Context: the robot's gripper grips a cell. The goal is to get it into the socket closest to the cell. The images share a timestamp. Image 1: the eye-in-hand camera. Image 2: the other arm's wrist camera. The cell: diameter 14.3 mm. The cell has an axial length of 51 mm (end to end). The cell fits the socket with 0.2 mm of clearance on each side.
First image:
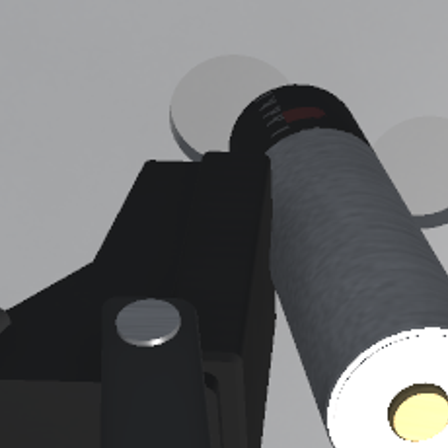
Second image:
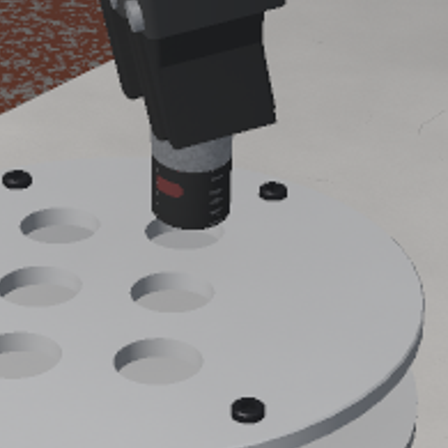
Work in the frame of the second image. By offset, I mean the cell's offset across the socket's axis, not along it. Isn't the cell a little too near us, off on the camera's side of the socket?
Yes
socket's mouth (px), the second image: (184, 230)
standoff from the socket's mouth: 7.5 mm
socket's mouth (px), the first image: (235, 117)
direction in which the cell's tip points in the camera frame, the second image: [-0.10, 0.71, 0.70]
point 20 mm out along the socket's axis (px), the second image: (182, 130)
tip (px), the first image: (293, 144)
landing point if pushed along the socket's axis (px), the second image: (191, 246)
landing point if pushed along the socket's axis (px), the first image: (290, 118)
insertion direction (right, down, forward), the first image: [-0.14, -0.51, 0.85]
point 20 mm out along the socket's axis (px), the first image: (238, 195)
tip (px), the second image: (190, 209)
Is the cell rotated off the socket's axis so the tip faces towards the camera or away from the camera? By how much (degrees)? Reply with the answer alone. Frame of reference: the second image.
8 deg away
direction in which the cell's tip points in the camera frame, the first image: [-0.28, -0.50, 0.82]
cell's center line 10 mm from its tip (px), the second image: (191, 161)
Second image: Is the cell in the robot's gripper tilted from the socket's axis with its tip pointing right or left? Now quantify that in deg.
2 deg left
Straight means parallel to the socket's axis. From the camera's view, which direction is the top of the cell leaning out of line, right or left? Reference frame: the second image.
Right
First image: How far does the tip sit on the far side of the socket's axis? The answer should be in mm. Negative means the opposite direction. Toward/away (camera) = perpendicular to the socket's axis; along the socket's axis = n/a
+0.5
